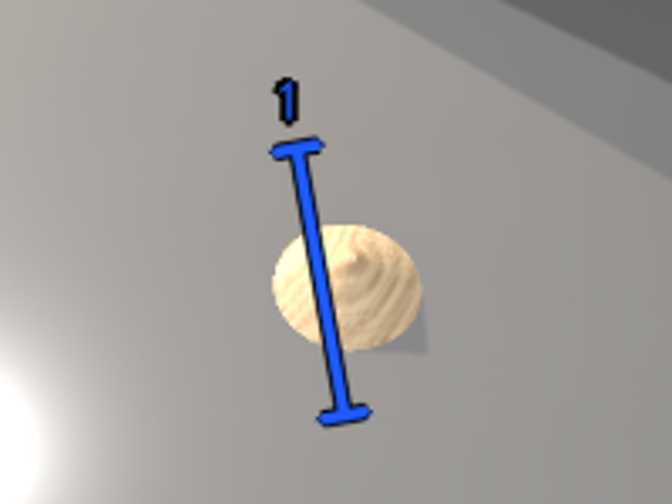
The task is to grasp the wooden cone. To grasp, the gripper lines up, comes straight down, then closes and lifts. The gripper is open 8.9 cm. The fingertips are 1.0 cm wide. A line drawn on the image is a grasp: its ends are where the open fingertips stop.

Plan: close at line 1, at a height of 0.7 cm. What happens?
It slips out of the fingers as they lift.
